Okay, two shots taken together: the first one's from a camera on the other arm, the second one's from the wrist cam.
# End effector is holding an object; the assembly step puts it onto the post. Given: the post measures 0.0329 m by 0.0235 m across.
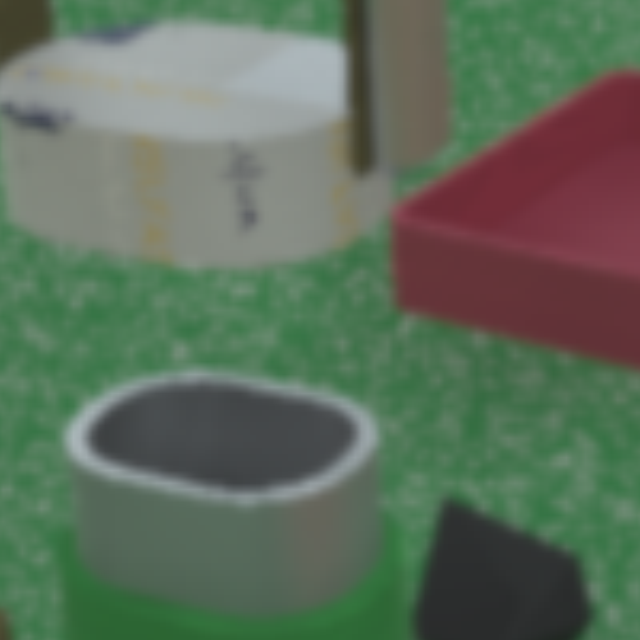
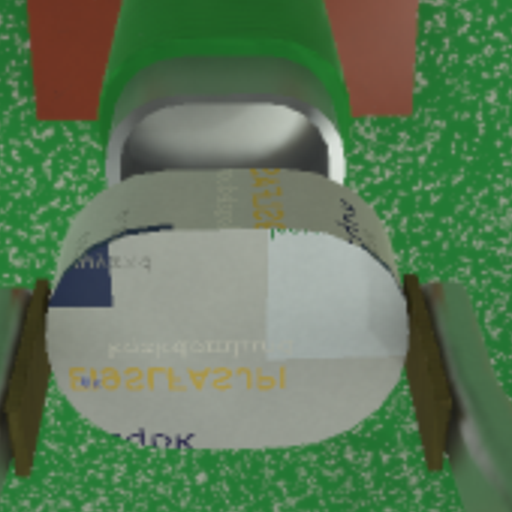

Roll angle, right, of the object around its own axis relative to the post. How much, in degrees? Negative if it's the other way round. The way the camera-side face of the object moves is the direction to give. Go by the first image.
0
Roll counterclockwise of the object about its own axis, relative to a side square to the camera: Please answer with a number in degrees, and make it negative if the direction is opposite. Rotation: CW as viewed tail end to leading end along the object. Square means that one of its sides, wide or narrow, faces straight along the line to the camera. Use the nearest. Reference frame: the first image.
-34
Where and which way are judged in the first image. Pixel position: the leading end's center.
(202, 200)
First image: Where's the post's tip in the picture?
(221, 433)
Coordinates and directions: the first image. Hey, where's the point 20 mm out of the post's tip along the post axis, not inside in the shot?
(207, 258)
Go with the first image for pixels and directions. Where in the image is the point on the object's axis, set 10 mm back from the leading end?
(194, 106)
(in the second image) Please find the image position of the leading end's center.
(226, 279)
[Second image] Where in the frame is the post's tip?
(225, 172)
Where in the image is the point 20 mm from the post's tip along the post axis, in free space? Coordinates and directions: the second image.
(226, 250)
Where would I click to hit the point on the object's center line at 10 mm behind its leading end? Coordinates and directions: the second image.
(227, 330)
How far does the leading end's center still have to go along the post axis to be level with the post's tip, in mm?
26.4 mm
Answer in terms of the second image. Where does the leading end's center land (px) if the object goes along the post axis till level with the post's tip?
(225, 172)
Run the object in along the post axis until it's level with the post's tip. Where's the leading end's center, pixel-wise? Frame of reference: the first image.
(221, 433)
